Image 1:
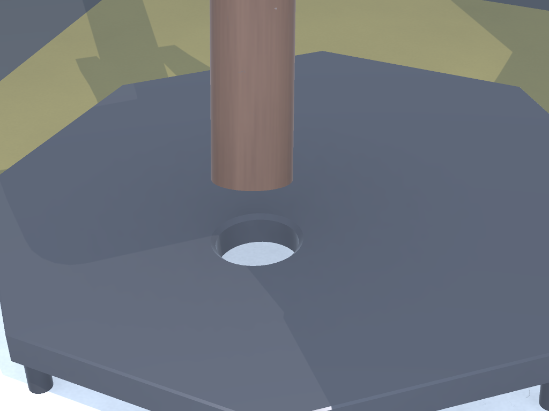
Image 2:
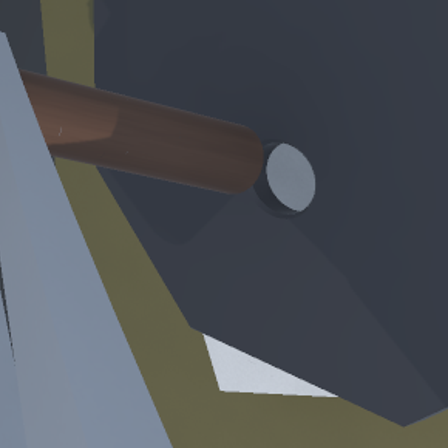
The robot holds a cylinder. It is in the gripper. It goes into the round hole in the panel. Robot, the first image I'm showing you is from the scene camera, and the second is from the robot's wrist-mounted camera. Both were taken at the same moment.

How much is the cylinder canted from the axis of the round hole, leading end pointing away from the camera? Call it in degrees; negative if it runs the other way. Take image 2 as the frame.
0
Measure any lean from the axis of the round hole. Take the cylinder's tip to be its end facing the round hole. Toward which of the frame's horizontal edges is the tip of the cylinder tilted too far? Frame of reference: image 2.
Toward the bottom edge
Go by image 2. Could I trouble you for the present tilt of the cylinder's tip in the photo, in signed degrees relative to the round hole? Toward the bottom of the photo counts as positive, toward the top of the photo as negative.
+15°
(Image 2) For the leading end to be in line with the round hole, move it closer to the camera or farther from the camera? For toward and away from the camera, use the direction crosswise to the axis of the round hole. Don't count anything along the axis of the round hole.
closer
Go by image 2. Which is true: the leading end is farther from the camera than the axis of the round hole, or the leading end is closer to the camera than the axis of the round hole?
farther
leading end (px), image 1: (252, 178)
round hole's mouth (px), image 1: (256, 238)
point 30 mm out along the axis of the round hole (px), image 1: (248, 106)
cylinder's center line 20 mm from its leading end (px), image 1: (252, 80)
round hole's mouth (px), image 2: (278, 178)
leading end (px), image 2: (233, 159)
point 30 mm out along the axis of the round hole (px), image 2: (181, 190)
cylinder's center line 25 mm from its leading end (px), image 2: (147, 138)
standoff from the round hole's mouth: 10.5 mm
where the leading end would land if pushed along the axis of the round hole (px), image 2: (266, 155)
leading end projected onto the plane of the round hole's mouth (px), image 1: (254, 222)
